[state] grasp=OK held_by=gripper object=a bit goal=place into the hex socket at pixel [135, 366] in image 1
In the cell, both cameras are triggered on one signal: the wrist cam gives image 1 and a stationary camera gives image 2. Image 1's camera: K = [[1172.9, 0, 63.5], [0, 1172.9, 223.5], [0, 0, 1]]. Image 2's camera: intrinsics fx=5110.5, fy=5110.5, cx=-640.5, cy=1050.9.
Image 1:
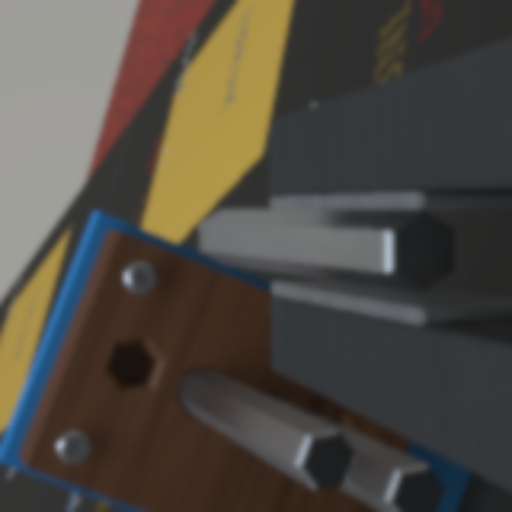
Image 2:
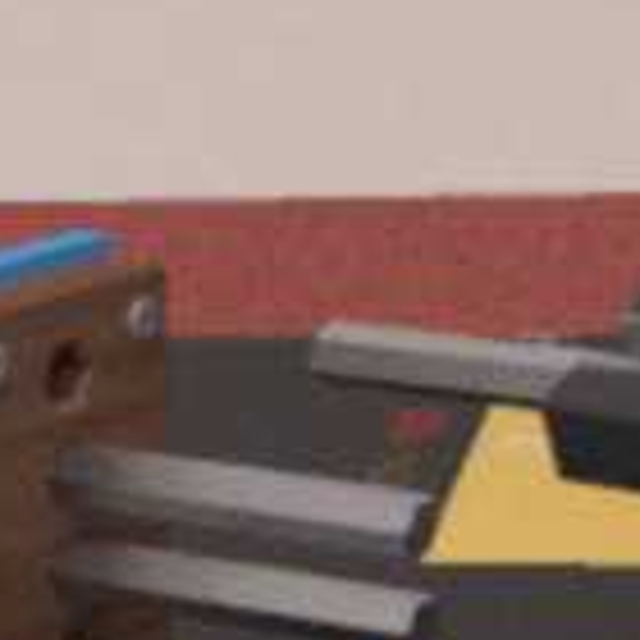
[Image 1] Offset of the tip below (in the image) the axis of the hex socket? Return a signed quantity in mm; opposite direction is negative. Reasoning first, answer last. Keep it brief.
Tip at (221, 236), hex socket at (135, 366)
Gap along the axis ≈ 21.0 mm
Pushed straight in, it lands at (180, 233)
Its miss has a component of 132.0 px up in the image
Scale that way ≈ 6.5 px/mm
Offset = 132.0 / 6.5 = 20.3 mm
Answer: -20.3
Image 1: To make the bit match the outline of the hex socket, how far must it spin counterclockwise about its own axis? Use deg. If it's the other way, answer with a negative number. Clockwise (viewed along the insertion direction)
-23
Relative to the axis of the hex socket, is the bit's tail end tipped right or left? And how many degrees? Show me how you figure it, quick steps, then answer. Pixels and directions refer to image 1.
Tip at (221, 236)
50 mm back along its center line: (377, 247)
If it were straight, that would be at (377, 247)
The difference has a component of 0.0 px left
At about 10.0 px/mm, that's 0.0 / 10.0 = 0.0 mm
Its tail end leans asin(0.0 / 50) = 0° that way
Answer: 0°
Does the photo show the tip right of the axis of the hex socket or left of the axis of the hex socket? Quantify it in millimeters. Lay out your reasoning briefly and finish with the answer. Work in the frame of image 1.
Tip at (221, 236), hex socket at (135, 366)
Gap along the axis ≈ 21.0 mm
Pushed straight in, it lands at (180, 233)
Its miss has a component of 45.6 px right
Scale that way ≈ 6.34 px/mm
Offset = 45.6 / 6.34 = 7.2 mm
Answer: Right, 7.2 mm
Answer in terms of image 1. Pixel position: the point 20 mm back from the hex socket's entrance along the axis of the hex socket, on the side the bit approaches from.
(167, 385)
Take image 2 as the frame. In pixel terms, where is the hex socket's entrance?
(69, 376)
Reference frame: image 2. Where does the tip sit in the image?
(326, 351)
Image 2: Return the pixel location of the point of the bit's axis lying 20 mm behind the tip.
(468, 369)
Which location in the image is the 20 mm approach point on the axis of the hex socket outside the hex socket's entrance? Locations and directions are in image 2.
(204, 395)
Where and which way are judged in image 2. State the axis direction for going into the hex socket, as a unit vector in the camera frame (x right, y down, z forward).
[-0.68, -0.20, 0.70]
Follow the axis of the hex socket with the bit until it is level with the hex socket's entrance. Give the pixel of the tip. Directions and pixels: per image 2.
(183, 333)
